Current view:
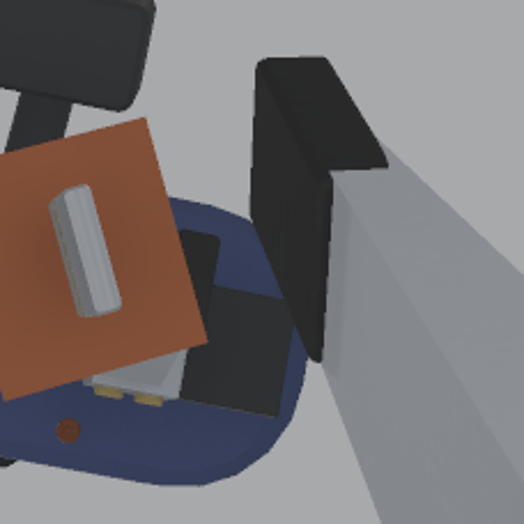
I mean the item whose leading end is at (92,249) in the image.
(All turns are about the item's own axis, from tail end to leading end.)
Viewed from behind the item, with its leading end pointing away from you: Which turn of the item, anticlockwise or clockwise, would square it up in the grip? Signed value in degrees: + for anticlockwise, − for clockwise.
26.7
